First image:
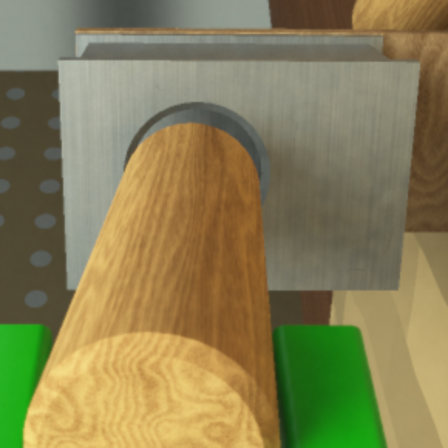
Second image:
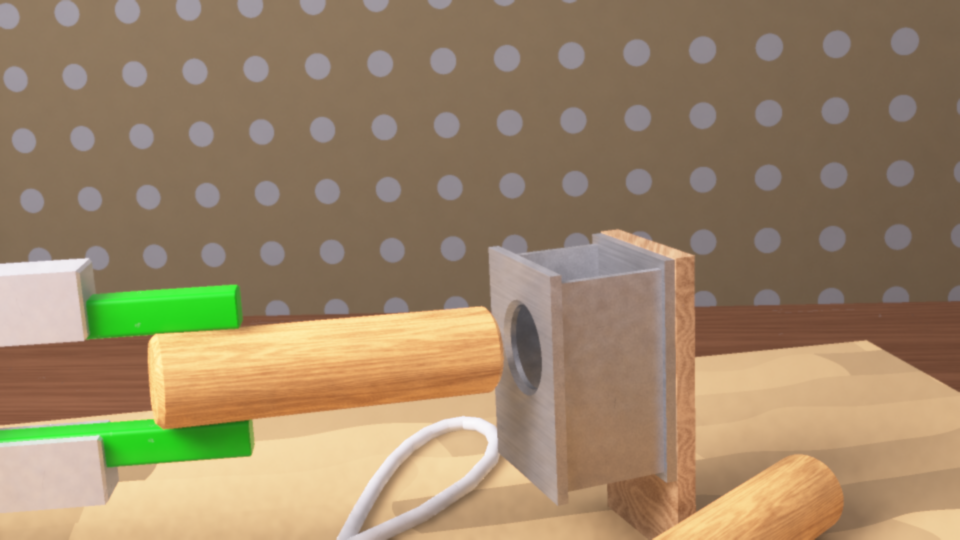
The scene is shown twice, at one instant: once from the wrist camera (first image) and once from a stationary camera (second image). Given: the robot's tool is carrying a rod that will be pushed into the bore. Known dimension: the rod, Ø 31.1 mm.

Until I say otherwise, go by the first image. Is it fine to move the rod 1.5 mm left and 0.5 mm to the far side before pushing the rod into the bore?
Not yet. That move goes the wrong way. Tilt the rod's back end 3° right, pivoting on its tip. Move the rod 1.5 mm right and 0.5 mm to the far side. Then slide it straight in.
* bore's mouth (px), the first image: [196, 175]
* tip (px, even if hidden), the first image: [191, 188]
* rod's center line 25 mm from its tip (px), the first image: [186, 221]
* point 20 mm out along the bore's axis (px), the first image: [198, 199]
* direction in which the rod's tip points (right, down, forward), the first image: [0.04, -0.38, 0.92]
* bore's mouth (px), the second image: [522, 347]
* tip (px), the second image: [489, 349]
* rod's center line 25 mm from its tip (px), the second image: [423, 355]
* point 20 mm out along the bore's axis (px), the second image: [471, 355]
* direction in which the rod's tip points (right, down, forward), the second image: [0.93, -0.07, 0.36]
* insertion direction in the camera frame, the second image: [0.93, -0.12, 0.34]
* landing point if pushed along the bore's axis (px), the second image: [522, 343]
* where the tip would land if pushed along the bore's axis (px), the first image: [190, 173]
